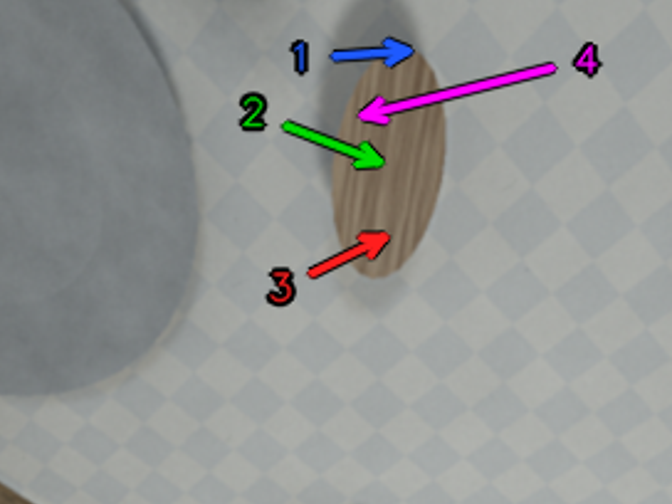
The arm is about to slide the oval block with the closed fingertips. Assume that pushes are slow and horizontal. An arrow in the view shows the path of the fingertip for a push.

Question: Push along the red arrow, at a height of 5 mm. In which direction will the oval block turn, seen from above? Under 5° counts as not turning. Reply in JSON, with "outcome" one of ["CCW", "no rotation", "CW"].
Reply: {"outcome": "CCW"}
